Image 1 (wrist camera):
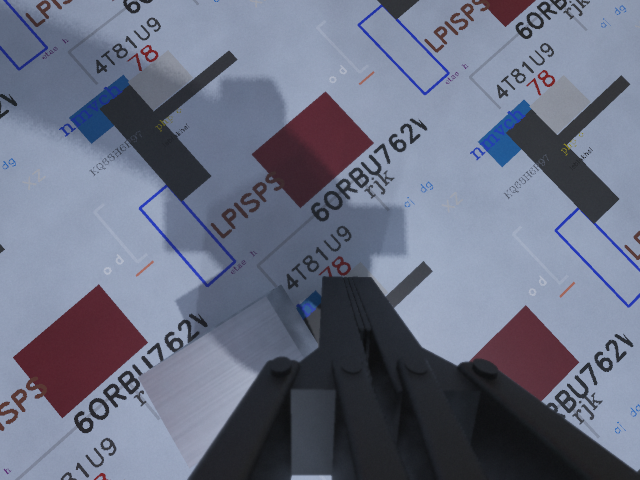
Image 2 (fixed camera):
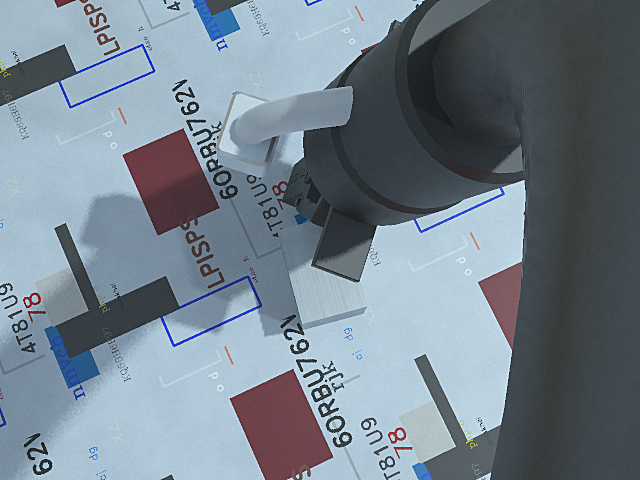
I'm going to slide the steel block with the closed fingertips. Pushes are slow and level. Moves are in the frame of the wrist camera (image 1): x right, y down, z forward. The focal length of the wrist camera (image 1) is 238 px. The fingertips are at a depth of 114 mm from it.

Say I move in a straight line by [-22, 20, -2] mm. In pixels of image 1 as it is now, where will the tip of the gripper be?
[299, 342]

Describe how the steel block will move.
It slides, and turns clockwise by about 35° (seen from above).

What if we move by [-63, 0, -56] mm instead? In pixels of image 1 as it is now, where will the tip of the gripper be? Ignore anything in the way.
[113, 355]

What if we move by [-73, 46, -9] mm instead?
[181, 409]
